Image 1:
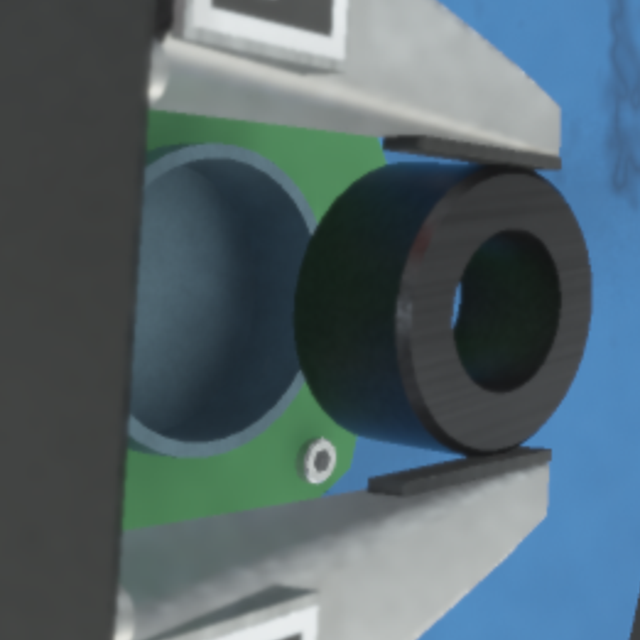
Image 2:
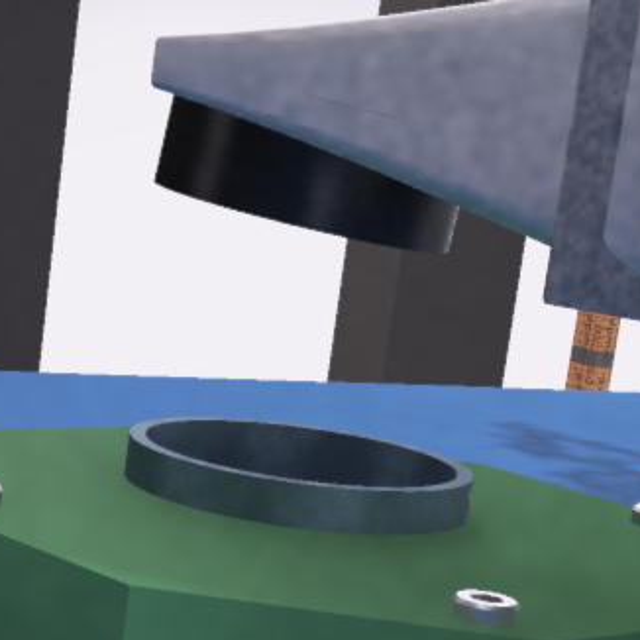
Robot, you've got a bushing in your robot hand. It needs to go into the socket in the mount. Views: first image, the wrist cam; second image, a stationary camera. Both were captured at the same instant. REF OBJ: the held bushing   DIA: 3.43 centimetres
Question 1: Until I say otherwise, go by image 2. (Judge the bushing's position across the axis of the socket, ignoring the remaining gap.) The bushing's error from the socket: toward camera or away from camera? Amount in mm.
Away from camera, 2 mm.

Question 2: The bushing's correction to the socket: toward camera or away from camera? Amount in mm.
Toward camera, 2 mm.

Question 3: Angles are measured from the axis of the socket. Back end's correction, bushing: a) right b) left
b

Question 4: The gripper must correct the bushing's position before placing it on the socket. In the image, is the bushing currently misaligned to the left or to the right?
To the left
